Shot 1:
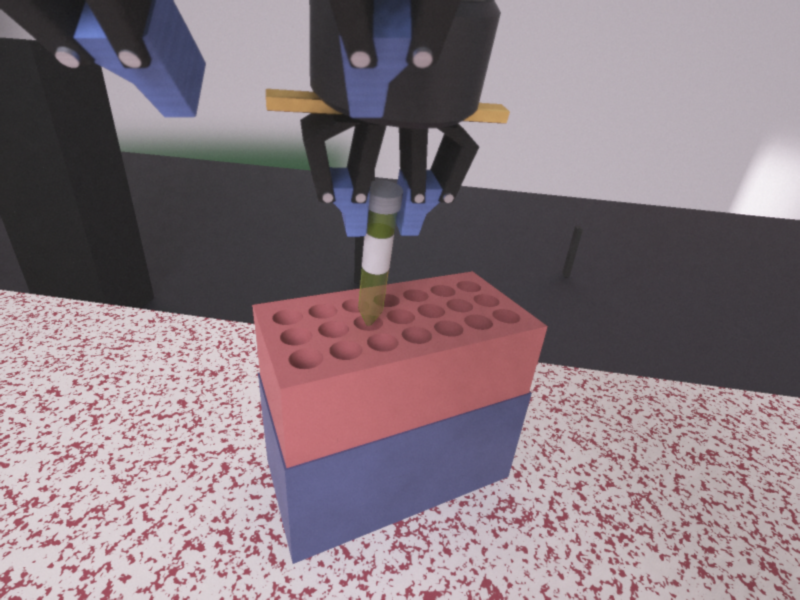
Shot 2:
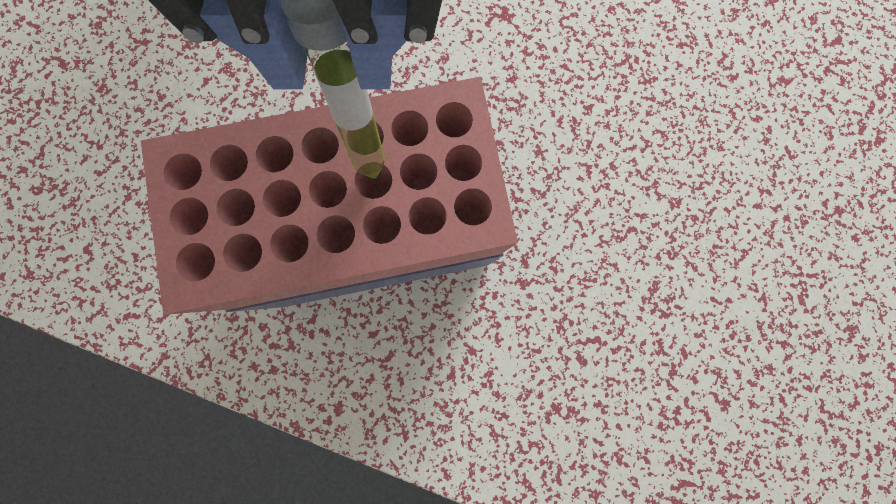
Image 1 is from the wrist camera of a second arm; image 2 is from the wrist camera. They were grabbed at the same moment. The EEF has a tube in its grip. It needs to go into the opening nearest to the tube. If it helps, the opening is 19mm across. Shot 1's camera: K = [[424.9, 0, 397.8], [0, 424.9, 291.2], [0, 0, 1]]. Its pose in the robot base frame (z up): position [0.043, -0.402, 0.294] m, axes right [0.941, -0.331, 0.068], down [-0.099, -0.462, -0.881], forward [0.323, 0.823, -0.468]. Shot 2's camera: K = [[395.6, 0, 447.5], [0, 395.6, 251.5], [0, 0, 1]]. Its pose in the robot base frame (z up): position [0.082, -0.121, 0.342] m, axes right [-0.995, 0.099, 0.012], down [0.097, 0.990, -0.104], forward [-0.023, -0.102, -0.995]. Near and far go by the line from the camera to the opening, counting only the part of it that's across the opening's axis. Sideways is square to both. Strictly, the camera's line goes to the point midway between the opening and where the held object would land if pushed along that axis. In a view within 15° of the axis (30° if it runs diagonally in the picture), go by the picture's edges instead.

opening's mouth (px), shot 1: (368, 322)
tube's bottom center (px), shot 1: (368, 323)
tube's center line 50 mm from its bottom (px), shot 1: (376, 261)
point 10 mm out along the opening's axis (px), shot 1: (368, 309)
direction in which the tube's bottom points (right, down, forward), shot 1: [-0.13, 0.75, 0.65]
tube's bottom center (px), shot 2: (373, 175)
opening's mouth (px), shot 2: (373, 180)
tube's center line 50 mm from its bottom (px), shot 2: (351, 108)
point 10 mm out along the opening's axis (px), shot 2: (369, 174)
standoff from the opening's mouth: 1 mm
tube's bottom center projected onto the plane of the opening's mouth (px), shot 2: (373, 175)
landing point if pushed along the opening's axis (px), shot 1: (368, 324)
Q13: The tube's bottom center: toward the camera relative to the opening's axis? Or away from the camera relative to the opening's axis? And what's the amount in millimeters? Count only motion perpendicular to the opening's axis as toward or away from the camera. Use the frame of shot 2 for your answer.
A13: away, 2 mm
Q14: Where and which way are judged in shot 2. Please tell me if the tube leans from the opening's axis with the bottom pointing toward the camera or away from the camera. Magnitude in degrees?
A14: toward, 12°
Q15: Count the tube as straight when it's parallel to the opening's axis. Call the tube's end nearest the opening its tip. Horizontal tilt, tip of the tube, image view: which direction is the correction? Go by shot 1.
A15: Right
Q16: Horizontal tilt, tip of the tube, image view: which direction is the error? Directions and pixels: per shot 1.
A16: Left
